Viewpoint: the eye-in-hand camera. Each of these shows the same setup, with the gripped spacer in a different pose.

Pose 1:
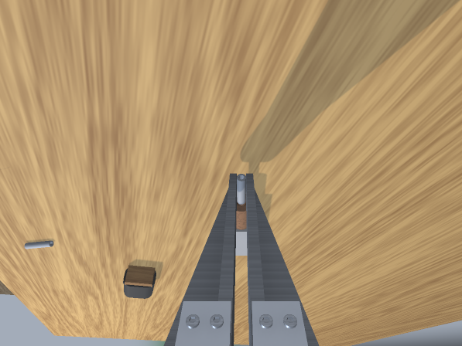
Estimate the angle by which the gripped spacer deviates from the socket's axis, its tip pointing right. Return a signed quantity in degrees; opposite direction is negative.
0
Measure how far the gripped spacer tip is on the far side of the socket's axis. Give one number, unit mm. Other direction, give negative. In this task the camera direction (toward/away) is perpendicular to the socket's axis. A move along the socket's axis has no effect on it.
-0.1

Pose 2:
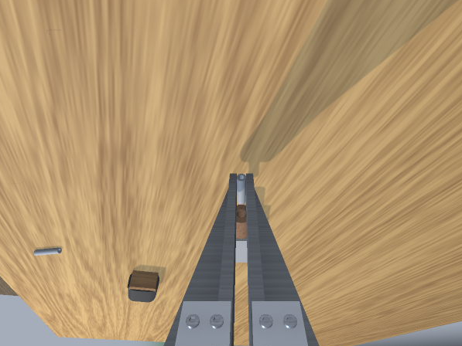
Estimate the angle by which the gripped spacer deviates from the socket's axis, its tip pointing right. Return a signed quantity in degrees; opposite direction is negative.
0
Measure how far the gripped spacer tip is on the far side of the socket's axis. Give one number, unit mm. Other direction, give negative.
-0.1
